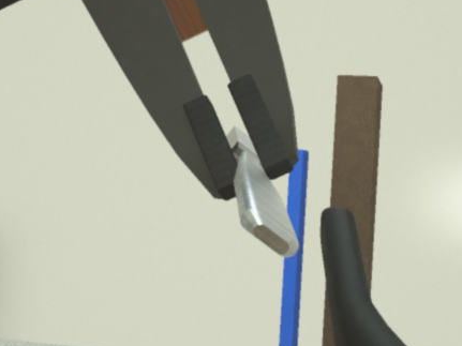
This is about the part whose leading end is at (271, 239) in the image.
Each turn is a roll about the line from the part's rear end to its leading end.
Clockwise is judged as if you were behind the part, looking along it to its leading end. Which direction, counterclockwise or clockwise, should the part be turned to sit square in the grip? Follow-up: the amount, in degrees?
Counterclockwise, 27°
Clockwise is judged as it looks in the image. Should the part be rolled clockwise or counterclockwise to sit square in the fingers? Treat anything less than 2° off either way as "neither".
Clockwise
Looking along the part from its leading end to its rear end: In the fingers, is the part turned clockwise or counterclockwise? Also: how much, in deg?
Counterclockwise, 27°
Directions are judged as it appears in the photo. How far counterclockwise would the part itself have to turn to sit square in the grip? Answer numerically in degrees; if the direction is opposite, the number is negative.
-27
